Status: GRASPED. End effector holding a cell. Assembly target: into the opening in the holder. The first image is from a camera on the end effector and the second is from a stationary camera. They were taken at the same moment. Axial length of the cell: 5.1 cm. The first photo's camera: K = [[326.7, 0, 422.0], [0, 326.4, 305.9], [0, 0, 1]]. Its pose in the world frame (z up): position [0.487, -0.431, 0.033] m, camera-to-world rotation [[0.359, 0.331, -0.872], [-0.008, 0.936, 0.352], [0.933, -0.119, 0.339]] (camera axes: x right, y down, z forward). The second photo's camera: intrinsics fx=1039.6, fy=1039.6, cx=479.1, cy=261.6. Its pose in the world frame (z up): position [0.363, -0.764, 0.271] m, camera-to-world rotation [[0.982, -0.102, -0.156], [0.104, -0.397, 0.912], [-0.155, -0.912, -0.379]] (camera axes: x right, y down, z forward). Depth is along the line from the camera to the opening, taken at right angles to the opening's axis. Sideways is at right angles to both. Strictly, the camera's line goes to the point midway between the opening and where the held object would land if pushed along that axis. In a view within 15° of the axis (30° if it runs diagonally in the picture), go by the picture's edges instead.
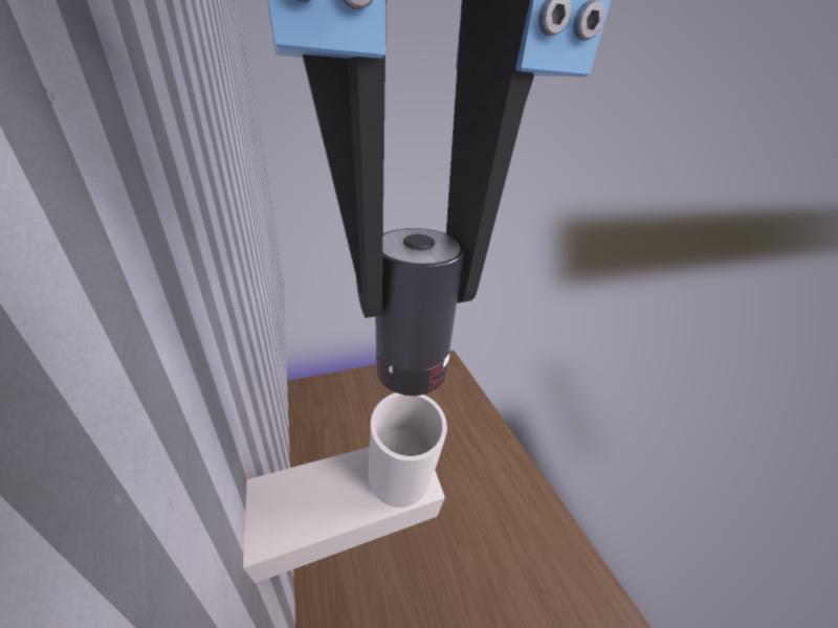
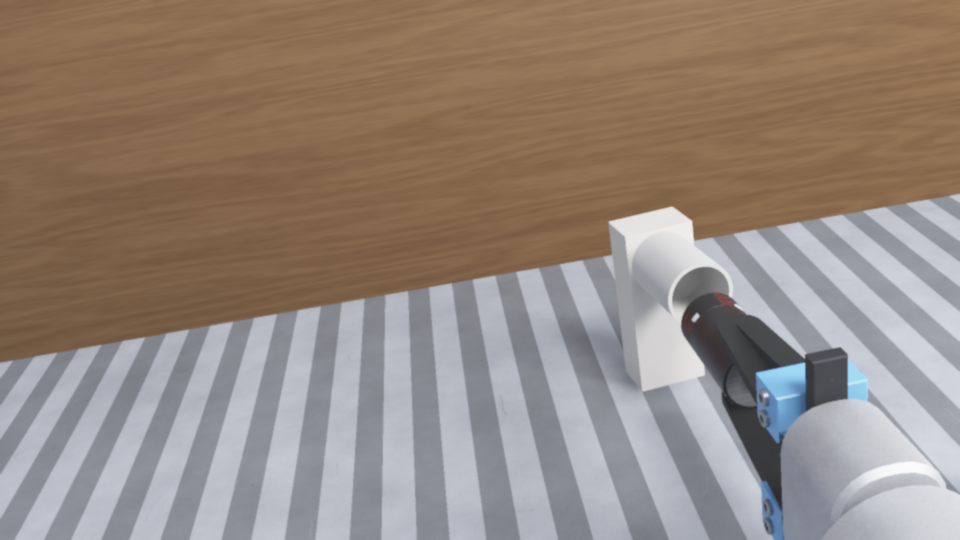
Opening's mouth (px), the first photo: (409,422)
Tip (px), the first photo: (411,369)
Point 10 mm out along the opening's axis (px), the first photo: (411,408)
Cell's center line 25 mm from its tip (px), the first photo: (414,314)
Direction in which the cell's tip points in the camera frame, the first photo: [-0.06, 0.82, 0.57]
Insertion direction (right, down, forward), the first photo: [-0.13, 0.77, 0.62]
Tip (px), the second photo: (710,320)
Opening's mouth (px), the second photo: (700,295)
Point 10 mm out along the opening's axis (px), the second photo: (710,304)
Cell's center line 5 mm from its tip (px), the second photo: (714,325)
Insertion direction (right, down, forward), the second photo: [-0.23, -0.34, 0.91]
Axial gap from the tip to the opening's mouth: 25.0 mm
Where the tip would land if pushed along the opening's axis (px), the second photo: (685,297)
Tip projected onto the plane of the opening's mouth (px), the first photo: (405,407)
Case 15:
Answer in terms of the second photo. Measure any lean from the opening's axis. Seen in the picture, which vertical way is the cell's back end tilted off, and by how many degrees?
Down, 6°
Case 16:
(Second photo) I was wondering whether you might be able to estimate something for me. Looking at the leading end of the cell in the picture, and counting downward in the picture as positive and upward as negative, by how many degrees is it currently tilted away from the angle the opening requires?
-6°
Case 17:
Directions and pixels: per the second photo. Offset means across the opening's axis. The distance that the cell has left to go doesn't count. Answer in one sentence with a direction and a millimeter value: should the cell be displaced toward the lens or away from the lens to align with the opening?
It should be displaced 4.8 mm away from the lens.
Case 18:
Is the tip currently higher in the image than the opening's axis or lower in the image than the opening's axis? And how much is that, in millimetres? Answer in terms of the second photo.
5.2 mm lower
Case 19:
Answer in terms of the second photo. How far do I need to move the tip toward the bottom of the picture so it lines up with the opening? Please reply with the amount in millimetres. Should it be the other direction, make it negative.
-5.2
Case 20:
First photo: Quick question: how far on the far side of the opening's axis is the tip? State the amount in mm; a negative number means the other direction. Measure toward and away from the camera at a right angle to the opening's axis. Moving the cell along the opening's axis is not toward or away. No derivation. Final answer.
6.6
